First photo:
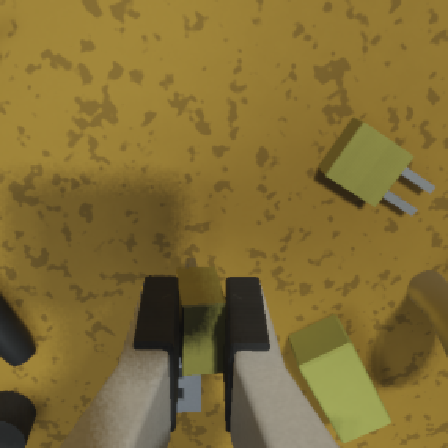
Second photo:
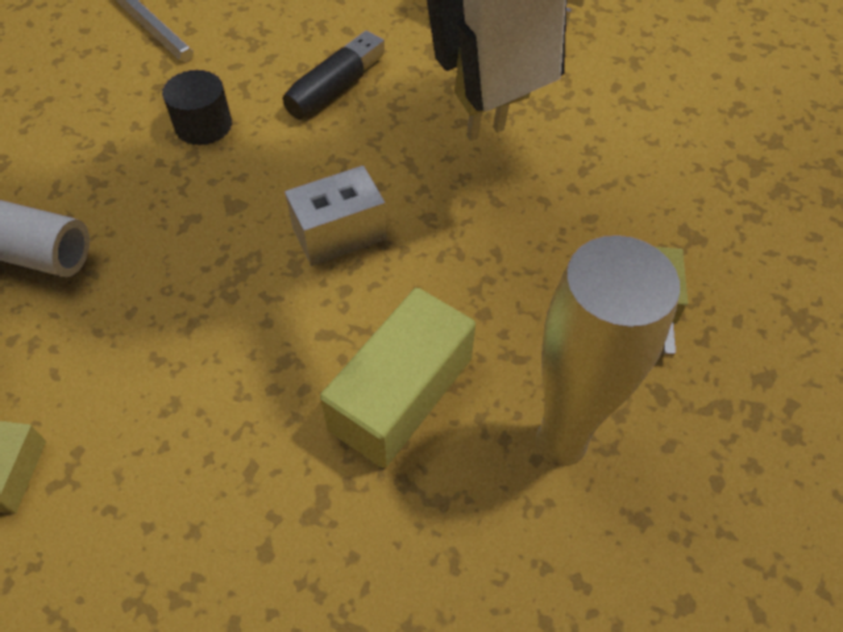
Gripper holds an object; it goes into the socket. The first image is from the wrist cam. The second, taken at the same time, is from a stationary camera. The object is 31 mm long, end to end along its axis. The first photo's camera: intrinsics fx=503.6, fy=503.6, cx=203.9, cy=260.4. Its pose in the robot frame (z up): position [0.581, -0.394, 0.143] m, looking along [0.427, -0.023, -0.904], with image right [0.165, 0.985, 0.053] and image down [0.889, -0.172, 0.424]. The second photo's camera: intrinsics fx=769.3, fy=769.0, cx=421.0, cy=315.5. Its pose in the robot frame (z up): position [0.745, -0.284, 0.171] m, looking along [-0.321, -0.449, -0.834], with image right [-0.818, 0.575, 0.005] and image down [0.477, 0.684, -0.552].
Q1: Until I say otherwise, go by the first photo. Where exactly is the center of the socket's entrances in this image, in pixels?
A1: (177, 384)
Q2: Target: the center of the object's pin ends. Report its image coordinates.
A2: (190, 275)
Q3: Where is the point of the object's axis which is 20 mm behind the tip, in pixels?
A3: (198, 313)
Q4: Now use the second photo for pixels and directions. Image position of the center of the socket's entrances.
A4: (334, 196)
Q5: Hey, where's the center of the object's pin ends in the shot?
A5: (485, 132)
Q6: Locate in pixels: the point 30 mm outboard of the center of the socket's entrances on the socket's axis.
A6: (323, 110)
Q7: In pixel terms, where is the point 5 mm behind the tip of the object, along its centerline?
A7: (487, 119)
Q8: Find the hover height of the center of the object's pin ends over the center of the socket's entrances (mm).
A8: 9.6
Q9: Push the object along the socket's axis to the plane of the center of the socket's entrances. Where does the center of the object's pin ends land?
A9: (482, 158)
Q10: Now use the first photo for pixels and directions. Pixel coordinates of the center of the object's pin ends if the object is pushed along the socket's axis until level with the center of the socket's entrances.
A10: (189, 260)
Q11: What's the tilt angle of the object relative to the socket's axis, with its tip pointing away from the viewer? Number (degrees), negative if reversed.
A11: +1.2
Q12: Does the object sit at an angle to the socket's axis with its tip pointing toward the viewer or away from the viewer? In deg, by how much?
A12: 1.2° away
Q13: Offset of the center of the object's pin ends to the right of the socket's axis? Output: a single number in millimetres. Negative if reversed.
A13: +4.6
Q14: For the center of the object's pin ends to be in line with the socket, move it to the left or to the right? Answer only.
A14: left
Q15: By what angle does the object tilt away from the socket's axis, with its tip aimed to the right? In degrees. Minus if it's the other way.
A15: -3.5
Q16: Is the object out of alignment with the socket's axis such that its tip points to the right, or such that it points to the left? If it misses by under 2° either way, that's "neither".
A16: left
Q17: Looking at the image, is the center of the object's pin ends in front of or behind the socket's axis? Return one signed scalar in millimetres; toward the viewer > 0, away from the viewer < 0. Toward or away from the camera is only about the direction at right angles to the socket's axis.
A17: +42.8
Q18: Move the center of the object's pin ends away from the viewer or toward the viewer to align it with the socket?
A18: away
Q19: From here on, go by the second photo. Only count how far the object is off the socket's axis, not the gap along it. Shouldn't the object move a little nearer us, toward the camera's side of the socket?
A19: Yes
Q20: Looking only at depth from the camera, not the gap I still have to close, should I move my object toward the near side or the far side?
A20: Toward the near side.
